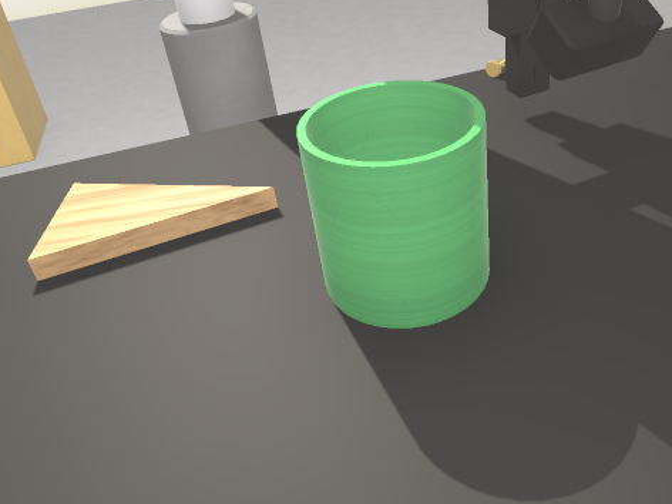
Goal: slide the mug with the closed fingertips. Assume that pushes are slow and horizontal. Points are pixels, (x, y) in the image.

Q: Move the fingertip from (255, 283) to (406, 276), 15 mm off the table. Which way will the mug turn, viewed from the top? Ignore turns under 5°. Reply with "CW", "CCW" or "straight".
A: CCW
